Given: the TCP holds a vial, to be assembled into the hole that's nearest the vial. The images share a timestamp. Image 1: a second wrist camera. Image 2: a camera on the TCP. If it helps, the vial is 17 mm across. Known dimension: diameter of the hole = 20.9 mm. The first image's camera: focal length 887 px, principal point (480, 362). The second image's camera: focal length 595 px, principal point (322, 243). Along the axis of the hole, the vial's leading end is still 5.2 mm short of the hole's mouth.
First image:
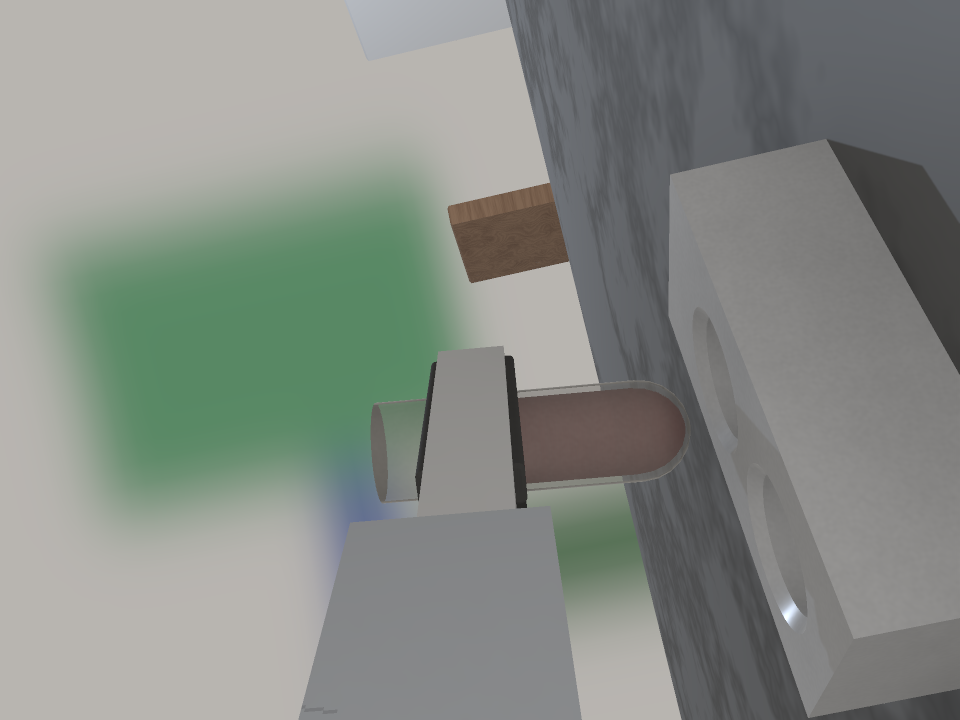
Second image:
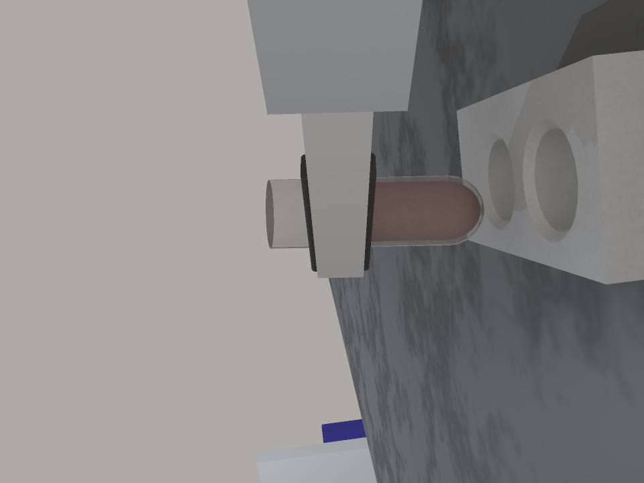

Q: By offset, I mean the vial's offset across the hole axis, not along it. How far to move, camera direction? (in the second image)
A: 3.5 mm away from the camera.
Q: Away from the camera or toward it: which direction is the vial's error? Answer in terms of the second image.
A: Toward the camera.
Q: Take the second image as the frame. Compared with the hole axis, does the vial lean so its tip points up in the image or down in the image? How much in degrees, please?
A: Down, 5.4°
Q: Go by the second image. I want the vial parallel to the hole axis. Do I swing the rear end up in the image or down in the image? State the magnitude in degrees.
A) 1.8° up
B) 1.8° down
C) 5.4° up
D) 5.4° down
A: D
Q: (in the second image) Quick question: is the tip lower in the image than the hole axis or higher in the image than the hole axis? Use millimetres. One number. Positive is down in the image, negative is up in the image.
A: 6.6
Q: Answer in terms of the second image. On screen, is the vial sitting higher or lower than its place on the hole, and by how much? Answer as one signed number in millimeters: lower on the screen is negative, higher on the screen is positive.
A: -6.6 mm
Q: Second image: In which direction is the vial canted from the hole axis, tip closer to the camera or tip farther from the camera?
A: Closer
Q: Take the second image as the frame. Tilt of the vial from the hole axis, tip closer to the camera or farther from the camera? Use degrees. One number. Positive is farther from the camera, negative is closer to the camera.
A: -5.0
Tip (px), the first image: (688, 426)
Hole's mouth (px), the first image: (713, 380)
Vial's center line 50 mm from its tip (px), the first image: (391, 451)
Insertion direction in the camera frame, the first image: [0.98, -0.21, -0.05]
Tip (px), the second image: (482, 209)
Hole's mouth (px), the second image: (495, 181)
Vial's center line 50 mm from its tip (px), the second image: (278, 214)
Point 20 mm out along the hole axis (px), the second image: (416, 190)
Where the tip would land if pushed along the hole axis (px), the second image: (503, 207)
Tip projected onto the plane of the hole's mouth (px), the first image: (719, 419)
